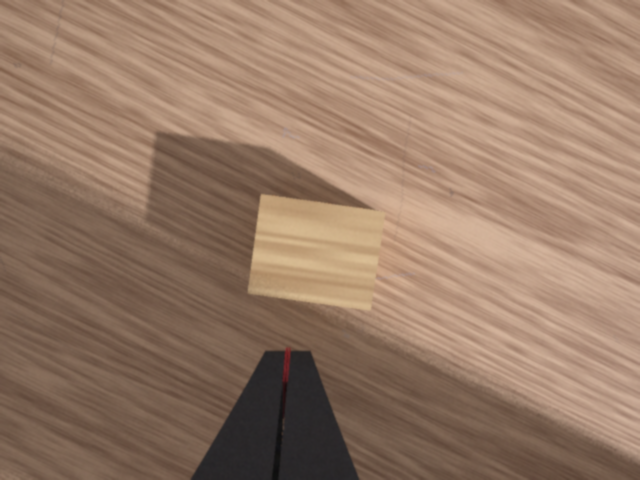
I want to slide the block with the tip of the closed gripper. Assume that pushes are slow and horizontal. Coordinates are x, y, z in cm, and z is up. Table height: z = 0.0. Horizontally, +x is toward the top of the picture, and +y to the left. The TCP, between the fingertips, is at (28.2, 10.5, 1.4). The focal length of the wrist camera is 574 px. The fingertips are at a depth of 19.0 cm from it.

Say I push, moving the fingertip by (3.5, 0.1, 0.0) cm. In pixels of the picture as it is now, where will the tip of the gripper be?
(284, 259)

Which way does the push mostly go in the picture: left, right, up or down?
up

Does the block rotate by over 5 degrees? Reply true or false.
true
